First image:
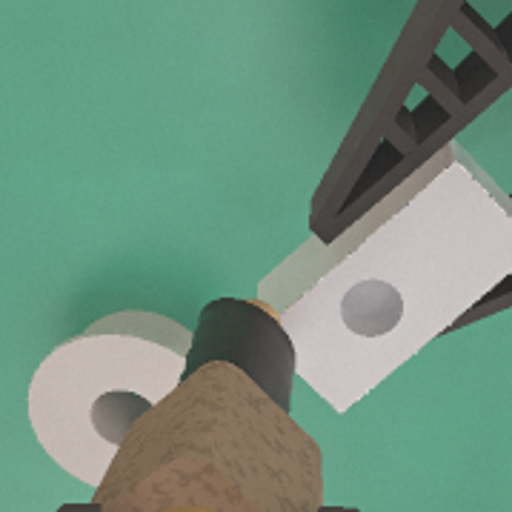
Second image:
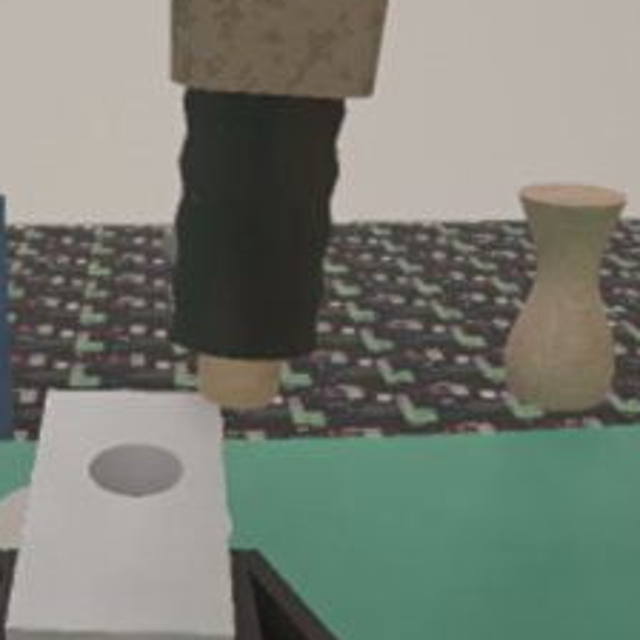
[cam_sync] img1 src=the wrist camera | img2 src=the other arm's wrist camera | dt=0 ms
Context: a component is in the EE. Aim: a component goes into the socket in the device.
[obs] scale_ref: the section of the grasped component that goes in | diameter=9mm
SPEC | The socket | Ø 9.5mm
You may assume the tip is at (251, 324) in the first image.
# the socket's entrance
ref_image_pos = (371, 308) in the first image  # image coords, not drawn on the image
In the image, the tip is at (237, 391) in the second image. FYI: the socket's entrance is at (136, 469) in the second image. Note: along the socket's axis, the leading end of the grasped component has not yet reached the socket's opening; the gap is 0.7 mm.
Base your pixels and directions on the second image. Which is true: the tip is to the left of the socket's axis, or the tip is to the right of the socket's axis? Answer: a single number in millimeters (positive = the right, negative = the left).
10.3

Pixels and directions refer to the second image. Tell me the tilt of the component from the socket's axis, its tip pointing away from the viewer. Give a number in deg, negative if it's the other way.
-3

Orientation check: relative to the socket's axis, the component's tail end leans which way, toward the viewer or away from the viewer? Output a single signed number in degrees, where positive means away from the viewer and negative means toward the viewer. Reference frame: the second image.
3

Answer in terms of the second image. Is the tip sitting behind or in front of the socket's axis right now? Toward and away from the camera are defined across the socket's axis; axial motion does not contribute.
Behind

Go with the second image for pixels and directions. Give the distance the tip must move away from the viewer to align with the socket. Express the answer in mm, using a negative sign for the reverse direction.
-14.7

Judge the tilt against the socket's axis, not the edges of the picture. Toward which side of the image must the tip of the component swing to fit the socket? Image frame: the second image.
Right

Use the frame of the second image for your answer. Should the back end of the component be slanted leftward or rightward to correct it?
It should be slanted leftward.

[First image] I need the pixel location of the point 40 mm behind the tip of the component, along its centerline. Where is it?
(219, 467)

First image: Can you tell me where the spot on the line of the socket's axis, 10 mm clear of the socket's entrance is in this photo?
(377, 338)

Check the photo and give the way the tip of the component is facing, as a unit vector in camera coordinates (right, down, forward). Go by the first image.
[0.15, -0.29, 0.95]

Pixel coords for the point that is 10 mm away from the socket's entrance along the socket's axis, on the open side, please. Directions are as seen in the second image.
(136, 382)

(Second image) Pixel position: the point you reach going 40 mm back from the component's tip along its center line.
(271, 27)

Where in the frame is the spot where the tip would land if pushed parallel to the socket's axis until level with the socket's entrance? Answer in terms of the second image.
(237, 396)

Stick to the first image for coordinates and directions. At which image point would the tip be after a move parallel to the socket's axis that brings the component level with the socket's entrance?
(251, 322)
